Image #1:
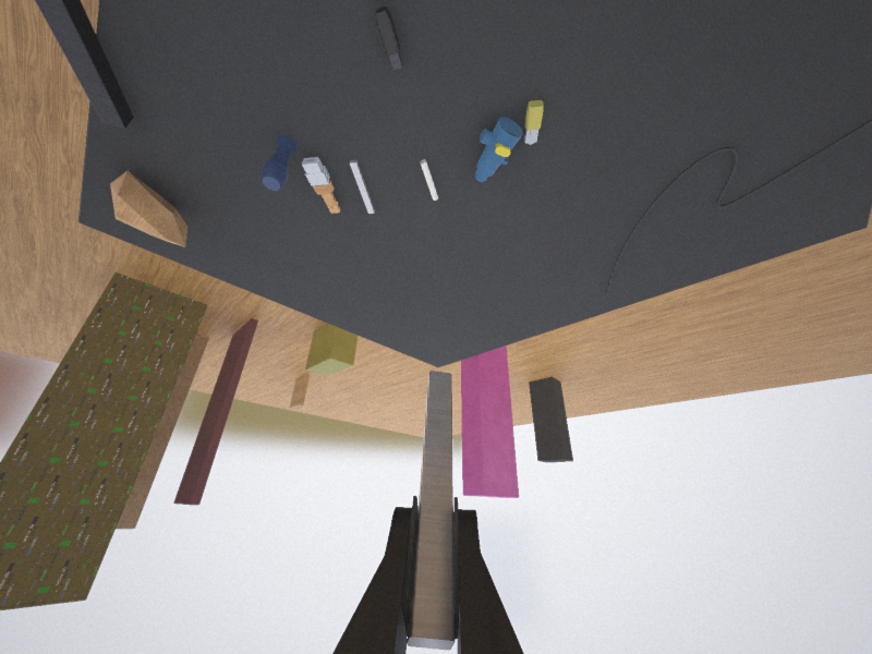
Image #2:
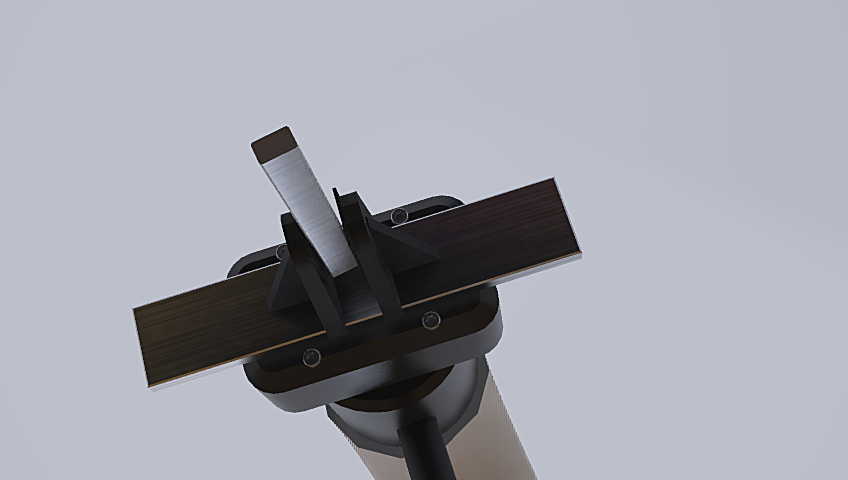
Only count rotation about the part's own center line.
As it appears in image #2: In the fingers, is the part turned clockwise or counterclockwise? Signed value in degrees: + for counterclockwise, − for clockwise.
+9.6

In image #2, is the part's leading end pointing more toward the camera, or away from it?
Toward
